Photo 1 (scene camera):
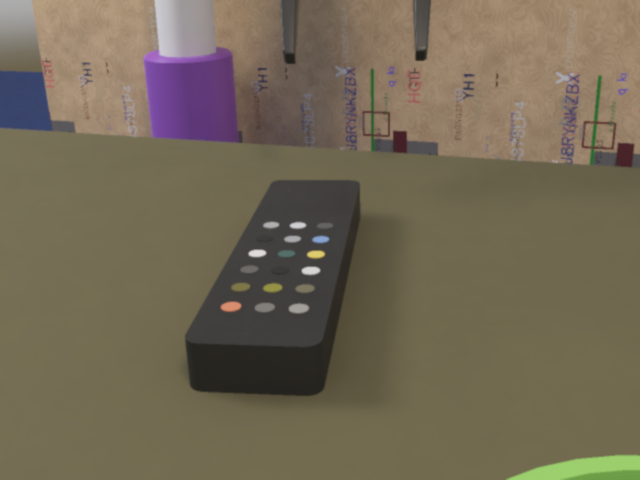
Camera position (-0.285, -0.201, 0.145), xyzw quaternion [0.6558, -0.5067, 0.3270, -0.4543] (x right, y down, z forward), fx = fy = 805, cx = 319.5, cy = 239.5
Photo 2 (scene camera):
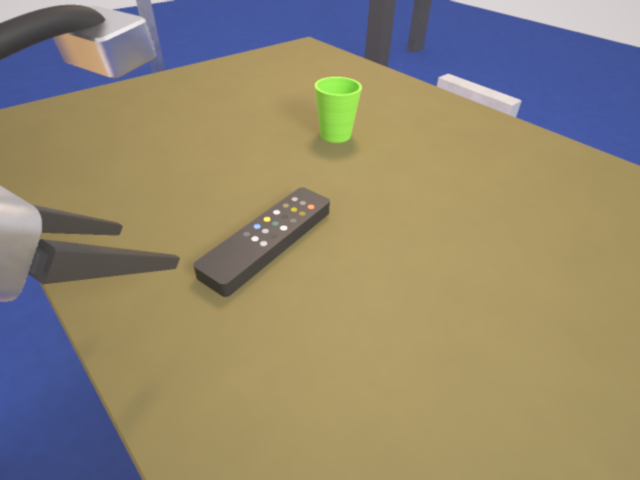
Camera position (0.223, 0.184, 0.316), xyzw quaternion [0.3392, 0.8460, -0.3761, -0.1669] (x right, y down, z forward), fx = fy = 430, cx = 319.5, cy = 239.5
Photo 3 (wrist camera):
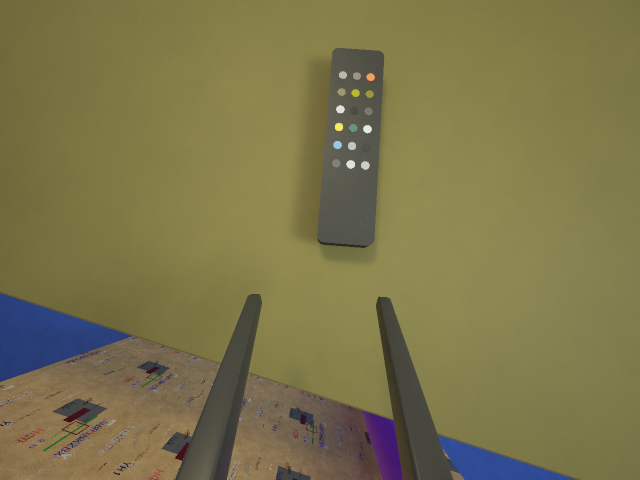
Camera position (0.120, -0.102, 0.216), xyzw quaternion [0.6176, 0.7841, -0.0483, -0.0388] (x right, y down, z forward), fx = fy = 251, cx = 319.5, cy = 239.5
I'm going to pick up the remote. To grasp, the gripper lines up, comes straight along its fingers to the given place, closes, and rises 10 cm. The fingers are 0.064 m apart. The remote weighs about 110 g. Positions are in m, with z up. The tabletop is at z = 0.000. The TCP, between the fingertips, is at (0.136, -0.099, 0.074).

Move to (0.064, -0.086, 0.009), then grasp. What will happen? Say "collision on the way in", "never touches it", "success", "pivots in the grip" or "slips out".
success

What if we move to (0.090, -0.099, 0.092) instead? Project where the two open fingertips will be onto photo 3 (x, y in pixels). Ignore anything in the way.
(276, 212) and (403, 214)

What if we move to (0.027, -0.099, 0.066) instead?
(308, 127) and (409, 129)

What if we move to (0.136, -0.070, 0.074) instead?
(312, 311) and (428, 313)

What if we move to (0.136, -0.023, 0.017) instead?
(373, 314) and (456, 315)
